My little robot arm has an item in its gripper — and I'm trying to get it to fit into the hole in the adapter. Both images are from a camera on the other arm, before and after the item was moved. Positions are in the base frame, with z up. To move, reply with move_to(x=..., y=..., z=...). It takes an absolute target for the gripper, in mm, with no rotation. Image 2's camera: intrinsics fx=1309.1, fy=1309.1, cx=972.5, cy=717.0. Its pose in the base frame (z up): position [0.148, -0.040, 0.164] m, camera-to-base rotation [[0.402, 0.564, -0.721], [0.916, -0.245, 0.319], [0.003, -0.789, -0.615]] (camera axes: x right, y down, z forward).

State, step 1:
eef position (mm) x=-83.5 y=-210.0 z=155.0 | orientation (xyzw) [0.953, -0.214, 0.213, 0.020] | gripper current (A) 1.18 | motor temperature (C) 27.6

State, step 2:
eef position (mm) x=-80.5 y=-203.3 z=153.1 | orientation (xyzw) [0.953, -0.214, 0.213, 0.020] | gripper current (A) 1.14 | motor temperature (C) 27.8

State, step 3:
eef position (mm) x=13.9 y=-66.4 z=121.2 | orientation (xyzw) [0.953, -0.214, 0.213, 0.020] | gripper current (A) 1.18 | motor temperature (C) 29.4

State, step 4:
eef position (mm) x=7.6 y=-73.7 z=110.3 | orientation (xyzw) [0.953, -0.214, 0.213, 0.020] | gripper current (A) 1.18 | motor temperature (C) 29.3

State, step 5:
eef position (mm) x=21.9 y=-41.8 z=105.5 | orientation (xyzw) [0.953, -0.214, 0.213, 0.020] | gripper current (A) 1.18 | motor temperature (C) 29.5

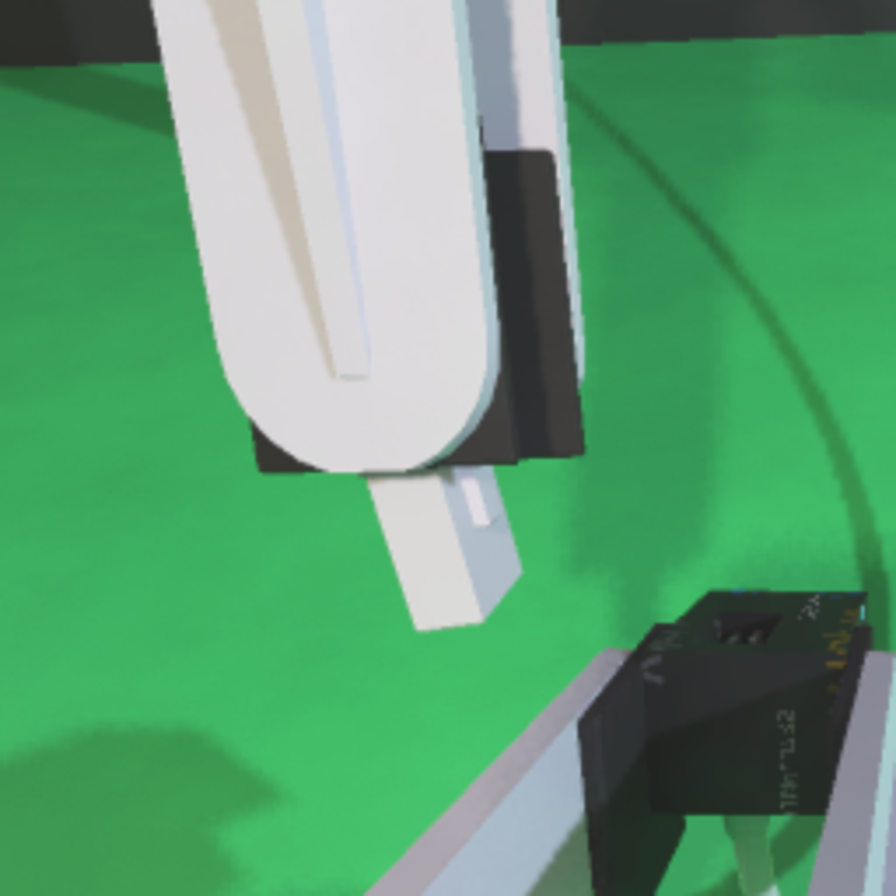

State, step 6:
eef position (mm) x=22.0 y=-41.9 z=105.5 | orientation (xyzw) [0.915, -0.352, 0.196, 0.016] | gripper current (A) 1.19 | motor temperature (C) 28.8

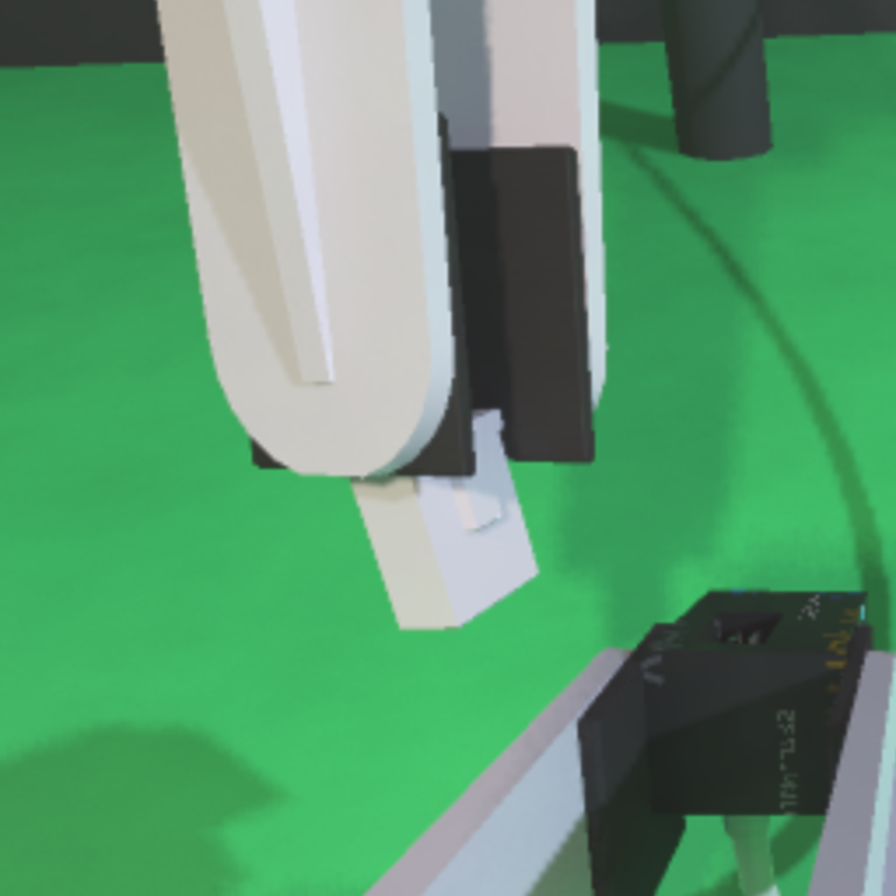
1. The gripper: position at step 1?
x=-83.5 y=-210.0 z=155.0

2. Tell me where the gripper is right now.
x=22.0 y=-41.9 z=105.5
